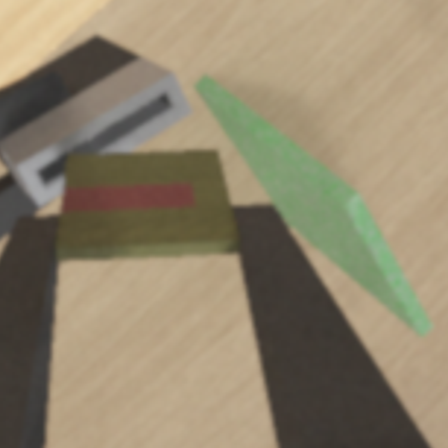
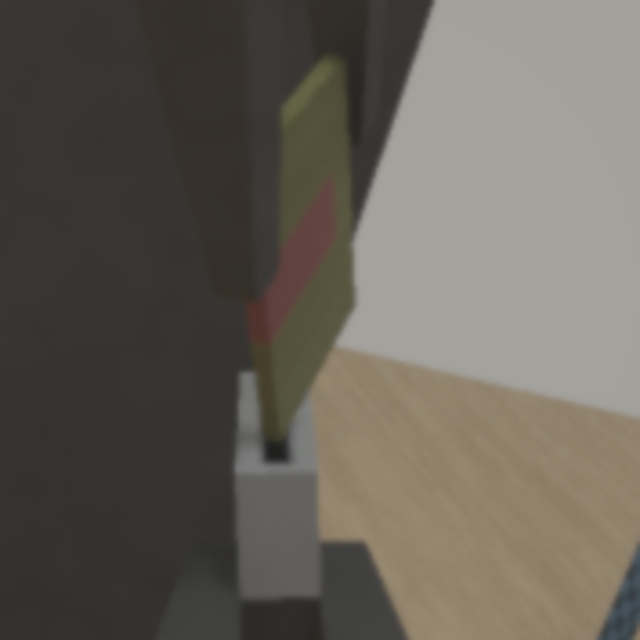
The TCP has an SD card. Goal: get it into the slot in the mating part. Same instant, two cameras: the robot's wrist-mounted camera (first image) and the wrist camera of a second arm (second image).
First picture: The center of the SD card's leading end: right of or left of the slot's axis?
right
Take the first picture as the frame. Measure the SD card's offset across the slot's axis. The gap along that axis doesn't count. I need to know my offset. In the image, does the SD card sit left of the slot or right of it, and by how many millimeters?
Right of it, 4 mm
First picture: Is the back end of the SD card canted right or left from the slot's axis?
left
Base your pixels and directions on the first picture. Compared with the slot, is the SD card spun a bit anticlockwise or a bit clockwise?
clockwise
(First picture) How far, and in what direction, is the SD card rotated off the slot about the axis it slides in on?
23 degrees clockwise
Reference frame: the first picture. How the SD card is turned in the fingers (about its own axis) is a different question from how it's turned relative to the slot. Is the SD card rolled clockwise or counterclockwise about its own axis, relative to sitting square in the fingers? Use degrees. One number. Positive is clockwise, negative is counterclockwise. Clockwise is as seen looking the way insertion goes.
+1
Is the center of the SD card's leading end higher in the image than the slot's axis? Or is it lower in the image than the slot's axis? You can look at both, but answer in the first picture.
lower
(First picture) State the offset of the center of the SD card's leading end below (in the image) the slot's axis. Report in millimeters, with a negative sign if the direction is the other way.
+2
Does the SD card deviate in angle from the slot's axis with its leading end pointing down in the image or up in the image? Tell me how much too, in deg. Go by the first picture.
up, 5 degrees
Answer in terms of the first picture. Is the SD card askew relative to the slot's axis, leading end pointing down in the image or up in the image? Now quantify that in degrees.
up, 5 degrees
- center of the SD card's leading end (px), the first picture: (143, 157)
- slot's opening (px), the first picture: (107, 139)
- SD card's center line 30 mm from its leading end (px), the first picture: (147, 244)
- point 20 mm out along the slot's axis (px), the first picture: (154, 175)
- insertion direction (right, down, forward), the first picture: [-0.43, -0.13, 0.89]
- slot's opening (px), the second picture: (275, 417)
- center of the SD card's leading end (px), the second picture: (312, 369)
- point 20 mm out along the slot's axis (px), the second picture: (272, 235)
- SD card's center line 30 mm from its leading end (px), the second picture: (293, 126)
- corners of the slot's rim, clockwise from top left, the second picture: (262, 380), (287, 379), (291, 461), (262, 462)
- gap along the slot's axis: 4 mm
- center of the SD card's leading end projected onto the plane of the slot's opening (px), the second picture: (312, 406)
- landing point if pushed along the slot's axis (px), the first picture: (133, 150)
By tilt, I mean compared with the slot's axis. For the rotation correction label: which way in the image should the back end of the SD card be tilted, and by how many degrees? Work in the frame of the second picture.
Right, 3°
